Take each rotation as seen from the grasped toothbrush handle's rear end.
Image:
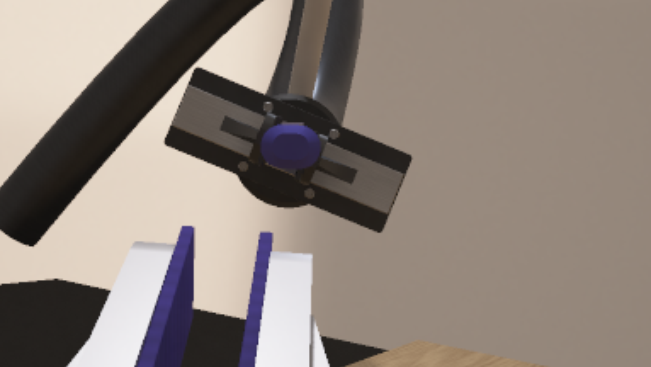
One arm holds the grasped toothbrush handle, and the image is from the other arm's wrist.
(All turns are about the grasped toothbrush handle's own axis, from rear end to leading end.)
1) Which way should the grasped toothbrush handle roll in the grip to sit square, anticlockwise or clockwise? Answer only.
Anticlockwise
